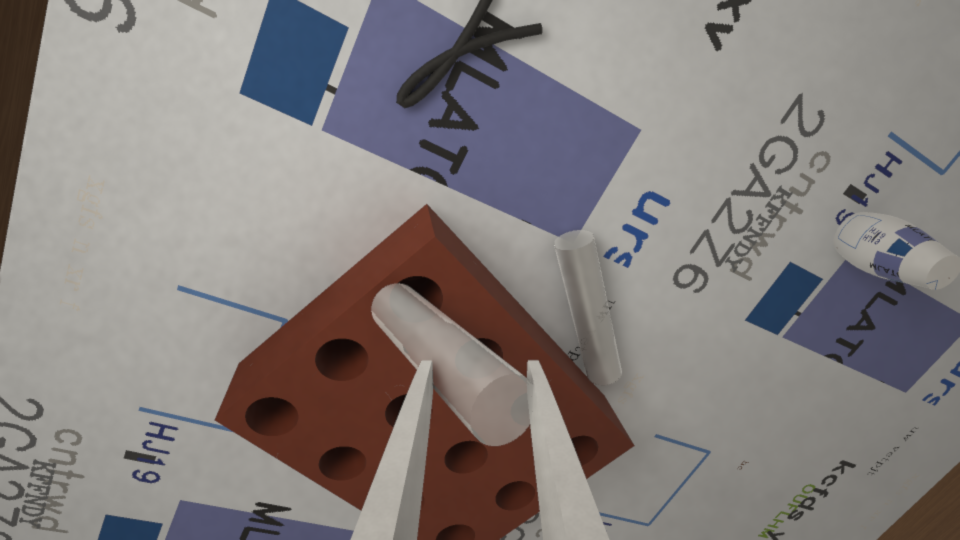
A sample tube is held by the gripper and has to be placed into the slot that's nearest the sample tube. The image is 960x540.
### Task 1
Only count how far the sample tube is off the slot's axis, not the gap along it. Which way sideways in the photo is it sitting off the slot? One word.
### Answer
left
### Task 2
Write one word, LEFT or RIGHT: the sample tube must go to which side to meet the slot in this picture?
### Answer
RIGHT
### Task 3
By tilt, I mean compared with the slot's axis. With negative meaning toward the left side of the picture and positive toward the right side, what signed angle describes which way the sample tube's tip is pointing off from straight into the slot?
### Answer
-18°
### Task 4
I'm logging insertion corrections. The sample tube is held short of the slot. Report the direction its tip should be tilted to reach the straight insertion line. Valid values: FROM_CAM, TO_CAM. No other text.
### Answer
TO_CAM
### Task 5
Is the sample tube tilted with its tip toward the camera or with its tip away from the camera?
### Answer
It's tilted 10° with its tip away from the camera.
